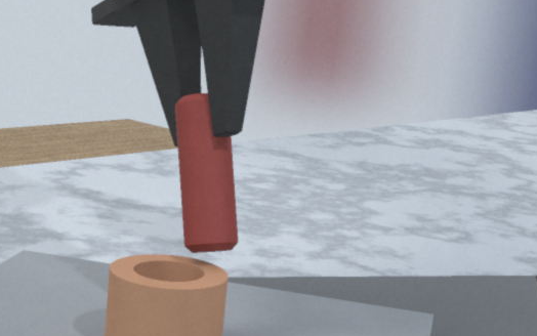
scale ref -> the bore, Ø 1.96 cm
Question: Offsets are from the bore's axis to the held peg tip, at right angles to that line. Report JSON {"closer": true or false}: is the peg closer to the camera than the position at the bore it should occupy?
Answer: {"closer": false}
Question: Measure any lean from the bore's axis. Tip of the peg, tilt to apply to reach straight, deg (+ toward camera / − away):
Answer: -17°
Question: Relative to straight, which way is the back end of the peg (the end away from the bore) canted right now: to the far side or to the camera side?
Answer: Far side
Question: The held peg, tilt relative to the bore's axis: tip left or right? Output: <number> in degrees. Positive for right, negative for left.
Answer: +9
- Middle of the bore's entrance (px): [169, 271]
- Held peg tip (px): [211, 251]
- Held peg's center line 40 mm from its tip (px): [202, 111]
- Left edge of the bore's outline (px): [133, 267]
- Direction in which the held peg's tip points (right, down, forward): [0.07, 1.00, -0.03]
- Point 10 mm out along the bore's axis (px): [171, 235]
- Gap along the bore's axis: 4 mm
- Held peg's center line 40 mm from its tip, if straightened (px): [225, 111]
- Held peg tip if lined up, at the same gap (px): [170, 257]
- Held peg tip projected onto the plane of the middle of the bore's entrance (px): [210, 264]
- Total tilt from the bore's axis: 19°
